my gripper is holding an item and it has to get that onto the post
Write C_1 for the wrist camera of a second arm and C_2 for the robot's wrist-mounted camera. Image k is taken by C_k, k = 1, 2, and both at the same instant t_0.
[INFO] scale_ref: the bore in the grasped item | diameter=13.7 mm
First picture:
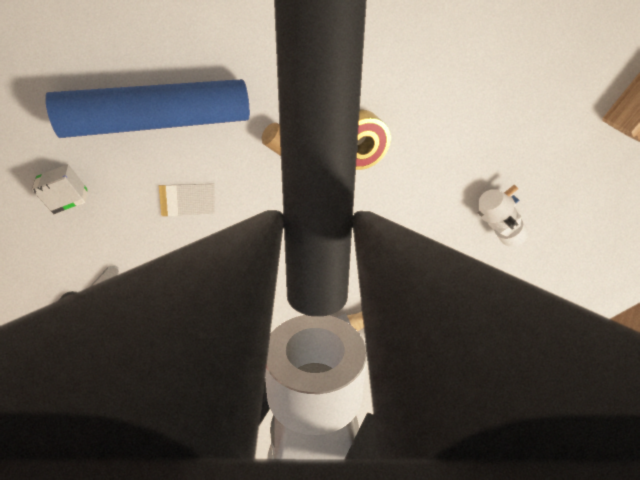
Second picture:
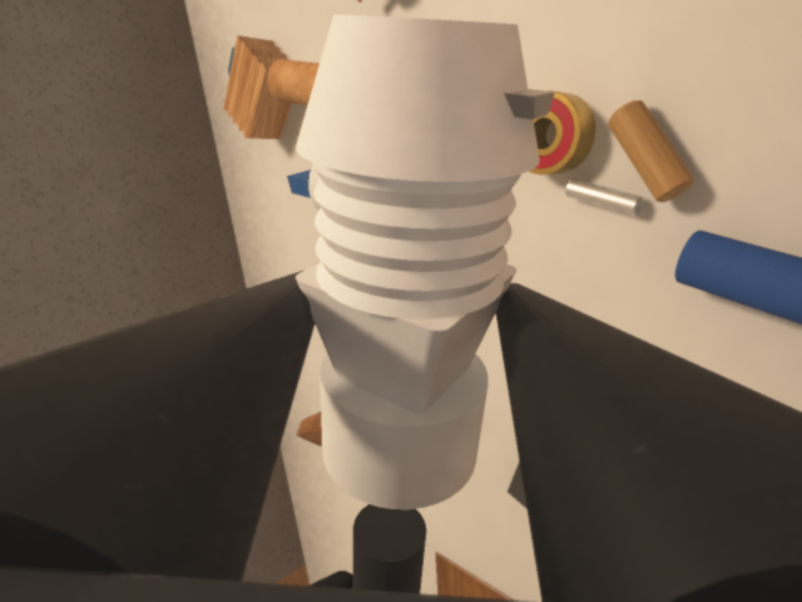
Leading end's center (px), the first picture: [315, 349]
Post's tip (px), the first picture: [317, 295]
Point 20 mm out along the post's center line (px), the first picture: [316, 360]
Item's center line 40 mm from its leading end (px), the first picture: [314, 445]
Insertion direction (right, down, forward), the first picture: [0.01, -0.84, -0.55]
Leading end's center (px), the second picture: [399, 448]
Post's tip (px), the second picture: [389, 528]
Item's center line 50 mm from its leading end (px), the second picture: [419, 117]
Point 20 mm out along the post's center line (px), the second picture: [394, 440]
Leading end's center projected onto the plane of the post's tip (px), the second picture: [395, 524]
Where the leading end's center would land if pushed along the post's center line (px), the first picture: [315, 291]

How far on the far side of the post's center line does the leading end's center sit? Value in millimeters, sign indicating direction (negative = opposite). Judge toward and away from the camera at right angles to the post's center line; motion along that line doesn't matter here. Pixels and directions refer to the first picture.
1.2

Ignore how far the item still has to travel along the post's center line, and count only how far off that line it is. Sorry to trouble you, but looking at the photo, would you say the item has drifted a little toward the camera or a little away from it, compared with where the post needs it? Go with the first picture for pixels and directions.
away

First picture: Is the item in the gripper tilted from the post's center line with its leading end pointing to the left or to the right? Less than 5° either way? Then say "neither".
neither

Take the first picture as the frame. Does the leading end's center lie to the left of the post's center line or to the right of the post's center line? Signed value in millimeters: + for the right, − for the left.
-0.4
